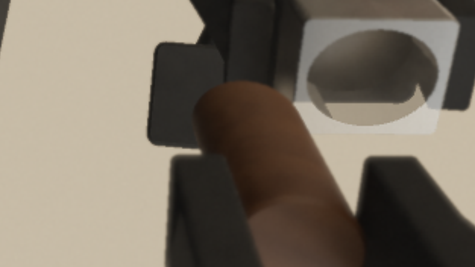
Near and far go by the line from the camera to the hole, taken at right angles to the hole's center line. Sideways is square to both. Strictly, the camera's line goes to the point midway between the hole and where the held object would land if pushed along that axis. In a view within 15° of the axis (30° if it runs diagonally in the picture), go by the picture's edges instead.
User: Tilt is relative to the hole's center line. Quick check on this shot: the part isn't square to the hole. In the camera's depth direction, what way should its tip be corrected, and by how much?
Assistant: Away from the camera, 5°
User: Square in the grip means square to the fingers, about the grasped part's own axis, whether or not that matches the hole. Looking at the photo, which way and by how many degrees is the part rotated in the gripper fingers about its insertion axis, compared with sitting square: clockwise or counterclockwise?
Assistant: clockwise, 30°
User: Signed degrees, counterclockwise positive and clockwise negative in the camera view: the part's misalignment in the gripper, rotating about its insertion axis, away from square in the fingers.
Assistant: -30°
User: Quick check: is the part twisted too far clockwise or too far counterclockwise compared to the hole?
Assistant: clockwise
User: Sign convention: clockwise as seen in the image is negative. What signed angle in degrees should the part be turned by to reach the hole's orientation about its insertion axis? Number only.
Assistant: 30
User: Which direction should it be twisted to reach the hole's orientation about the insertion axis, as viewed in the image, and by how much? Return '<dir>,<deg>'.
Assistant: counterclockwise,30
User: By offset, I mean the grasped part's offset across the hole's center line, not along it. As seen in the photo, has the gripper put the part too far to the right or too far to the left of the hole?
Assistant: It has put it too far to the left.
